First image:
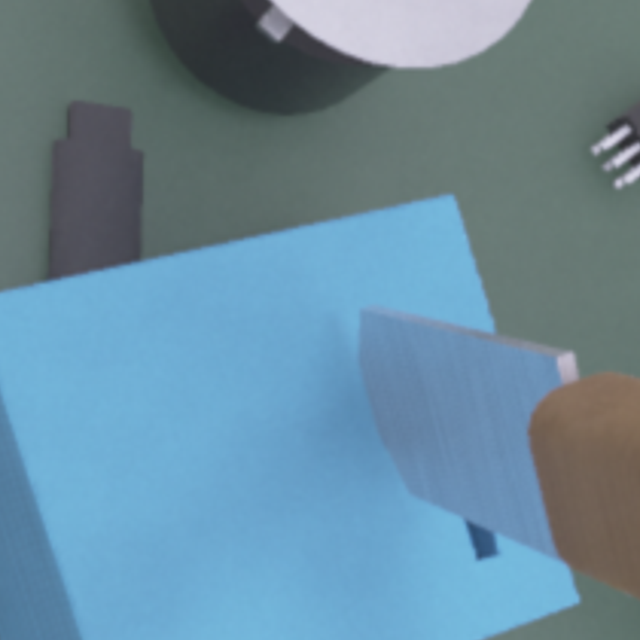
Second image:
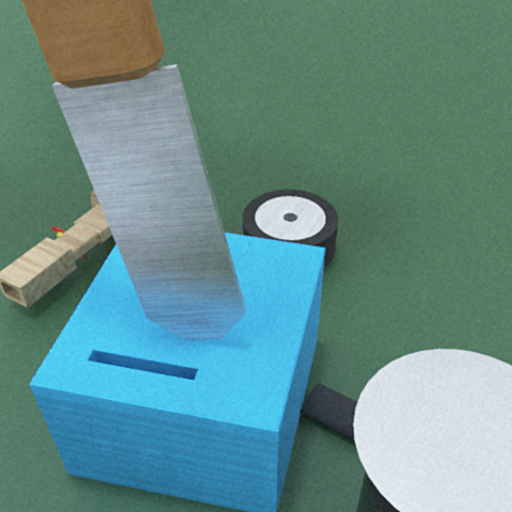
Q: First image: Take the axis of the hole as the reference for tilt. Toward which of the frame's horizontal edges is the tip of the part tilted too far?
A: Toward the top edge
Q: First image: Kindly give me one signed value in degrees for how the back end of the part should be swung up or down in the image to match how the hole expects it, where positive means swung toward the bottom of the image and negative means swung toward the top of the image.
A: -14°
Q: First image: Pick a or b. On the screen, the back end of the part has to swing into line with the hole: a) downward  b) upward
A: b
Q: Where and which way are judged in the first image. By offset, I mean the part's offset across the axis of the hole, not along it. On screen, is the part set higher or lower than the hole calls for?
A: higher
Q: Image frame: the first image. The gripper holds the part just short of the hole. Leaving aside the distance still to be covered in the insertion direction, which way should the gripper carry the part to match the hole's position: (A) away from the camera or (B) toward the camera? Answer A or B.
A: A
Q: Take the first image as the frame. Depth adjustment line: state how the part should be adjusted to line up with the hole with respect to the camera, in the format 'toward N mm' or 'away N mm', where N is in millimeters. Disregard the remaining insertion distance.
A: away 10 mm
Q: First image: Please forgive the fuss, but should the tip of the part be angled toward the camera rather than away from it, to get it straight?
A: Yes
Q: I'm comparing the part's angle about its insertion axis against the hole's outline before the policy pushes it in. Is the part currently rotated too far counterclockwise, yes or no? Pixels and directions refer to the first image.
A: Yes.
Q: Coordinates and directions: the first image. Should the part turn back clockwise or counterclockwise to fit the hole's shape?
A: clockwise
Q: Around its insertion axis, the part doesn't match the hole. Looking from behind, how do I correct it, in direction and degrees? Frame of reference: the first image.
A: Clockwise by 3°
